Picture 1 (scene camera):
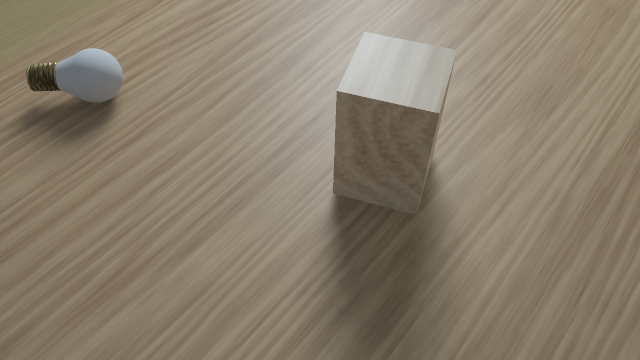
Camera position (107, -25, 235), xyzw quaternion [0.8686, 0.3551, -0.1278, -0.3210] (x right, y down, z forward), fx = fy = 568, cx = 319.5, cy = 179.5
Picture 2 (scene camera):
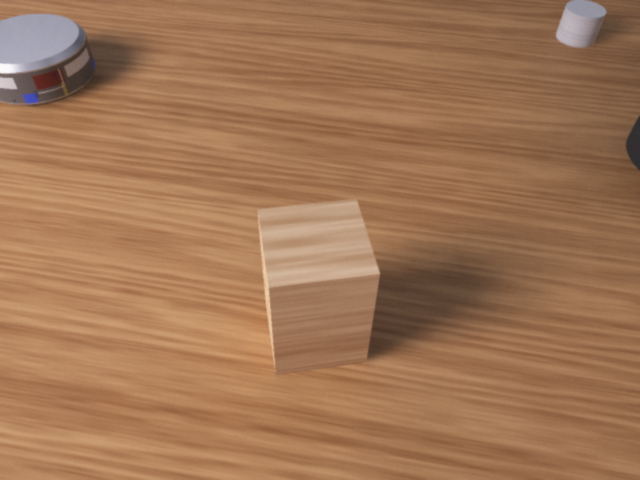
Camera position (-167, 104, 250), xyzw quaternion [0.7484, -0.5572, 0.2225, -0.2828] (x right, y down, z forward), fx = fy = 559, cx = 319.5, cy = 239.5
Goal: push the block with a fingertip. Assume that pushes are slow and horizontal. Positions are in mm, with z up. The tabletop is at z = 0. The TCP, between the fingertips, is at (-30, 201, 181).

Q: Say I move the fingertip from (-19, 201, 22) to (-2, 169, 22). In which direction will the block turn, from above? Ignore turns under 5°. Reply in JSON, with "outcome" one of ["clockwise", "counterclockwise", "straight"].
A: {"outcome": "clockwise"}
